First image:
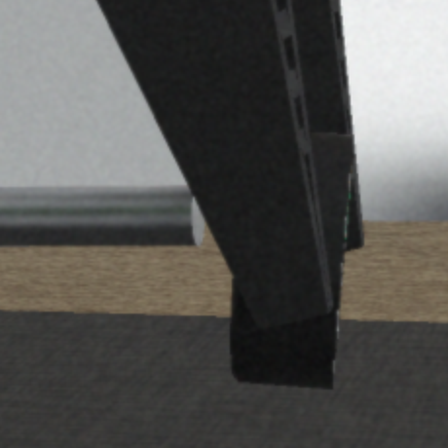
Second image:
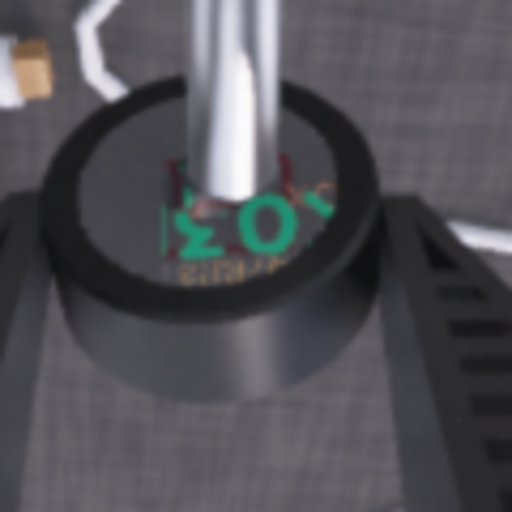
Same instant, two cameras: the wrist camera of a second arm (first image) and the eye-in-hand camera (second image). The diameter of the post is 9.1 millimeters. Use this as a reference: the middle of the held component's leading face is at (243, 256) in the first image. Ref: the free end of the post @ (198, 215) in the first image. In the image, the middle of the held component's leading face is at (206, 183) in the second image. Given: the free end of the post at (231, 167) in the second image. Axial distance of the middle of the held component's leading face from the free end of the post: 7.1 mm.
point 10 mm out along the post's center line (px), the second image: (230, 238)
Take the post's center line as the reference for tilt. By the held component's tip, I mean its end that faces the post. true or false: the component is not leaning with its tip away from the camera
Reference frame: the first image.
true
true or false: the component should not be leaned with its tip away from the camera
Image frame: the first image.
false
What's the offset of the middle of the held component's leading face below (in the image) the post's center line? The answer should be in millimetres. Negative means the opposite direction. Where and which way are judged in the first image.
6.0
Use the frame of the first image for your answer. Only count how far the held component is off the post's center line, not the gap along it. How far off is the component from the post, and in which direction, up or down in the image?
6.0 mm down
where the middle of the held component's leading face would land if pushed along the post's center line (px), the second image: (206, 132)
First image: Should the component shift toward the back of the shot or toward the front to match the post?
Toward the back
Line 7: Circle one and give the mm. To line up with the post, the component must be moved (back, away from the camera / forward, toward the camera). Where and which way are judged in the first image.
Back, away from the camera, 1.5 mm
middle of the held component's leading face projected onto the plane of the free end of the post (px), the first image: (196, 256)
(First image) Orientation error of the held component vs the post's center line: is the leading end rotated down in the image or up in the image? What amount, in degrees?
4° up
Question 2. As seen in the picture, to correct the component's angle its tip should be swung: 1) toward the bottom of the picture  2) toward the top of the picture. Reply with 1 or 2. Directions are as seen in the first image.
1
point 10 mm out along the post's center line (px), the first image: (264, 215)
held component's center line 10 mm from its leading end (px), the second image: (214, 243)
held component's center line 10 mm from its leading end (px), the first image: (310, 261)
